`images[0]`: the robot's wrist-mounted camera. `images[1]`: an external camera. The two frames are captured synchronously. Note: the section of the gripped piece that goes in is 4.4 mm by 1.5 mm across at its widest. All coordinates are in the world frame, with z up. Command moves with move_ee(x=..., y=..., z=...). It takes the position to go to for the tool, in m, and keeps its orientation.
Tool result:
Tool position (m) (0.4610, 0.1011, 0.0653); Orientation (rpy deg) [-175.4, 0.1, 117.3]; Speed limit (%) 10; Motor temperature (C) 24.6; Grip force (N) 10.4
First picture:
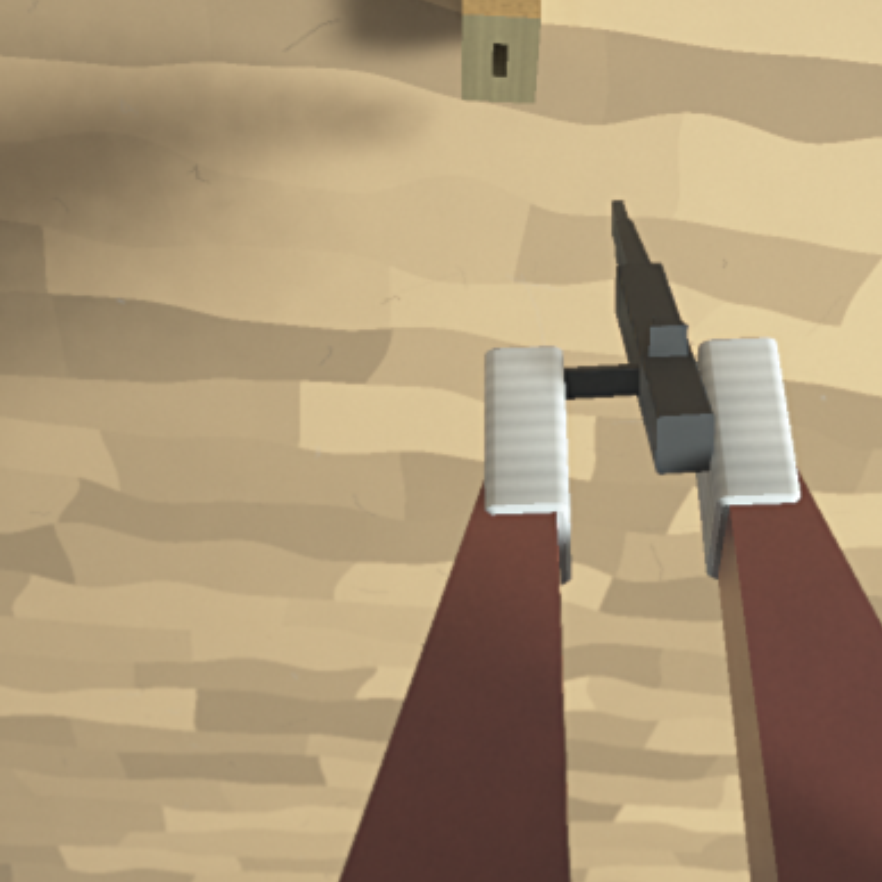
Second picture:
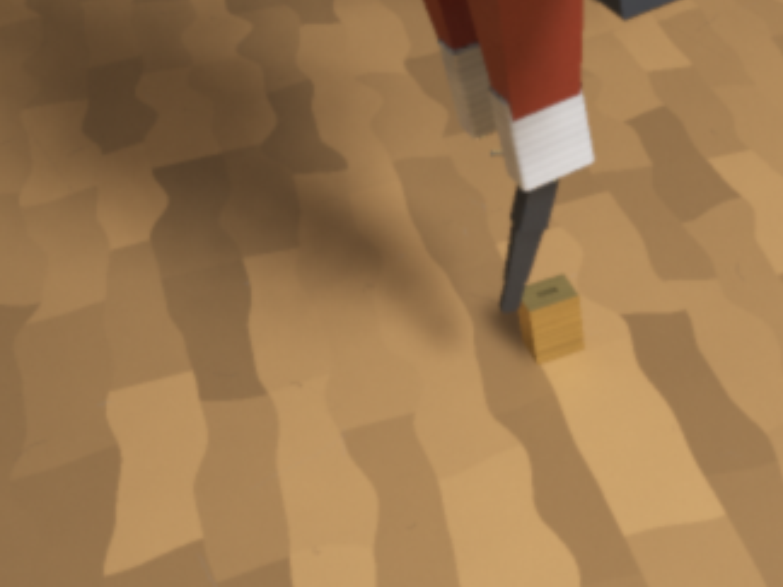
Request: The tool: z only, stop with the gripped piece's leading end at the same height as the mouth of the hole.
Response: move_ee(x=0.4610, y=0.1011, z=0.0541)

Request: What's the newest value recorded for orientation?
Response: [-175.4, 0.1, 117.3]
